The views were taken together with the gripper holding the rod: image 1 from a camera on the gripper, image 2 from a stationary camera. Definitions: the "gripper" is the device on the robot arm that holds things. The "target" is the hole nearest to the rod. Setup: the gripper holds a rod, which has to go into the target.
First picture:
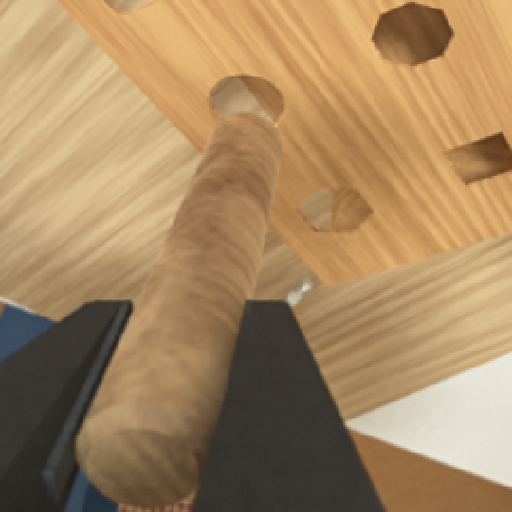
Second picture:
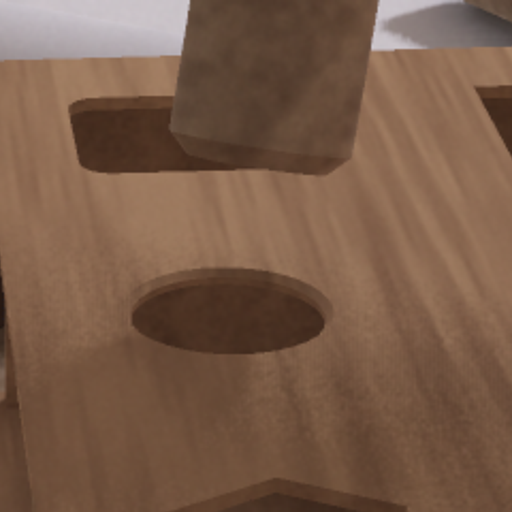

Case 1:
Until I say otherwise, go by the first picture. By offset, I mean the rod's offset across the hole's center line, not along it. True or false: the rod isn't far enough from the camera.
True
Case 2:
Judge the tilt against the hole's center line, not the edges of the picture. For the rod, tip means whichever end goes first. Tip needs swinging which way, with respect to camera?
Toward the camera.
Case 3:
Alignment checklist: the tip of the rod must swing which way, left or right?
left
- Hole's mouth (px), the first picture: [247, 105]
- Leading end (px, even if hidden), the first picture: [247, 142]
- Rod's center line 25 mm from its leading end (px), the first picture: [232, 190]
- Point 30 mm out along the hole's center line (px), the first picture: [232, 190]
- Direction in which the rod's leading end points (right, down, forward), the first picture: [0.00, -0.42, 0.91]
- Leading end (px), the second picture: [256, 164]
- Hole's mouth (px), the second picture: [228, 309]
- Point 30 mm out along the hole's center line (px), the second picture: [237, 17]
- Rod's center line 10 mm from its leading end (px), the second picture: [274, 60]
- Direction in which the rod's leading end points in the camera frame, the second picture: [-0.14, 0.97, 0.18]
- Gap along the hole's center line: 15.3 mm
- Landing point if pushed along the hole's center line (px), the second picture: [251, 308]
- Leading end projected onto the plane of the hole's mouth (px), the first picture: [254, 102]
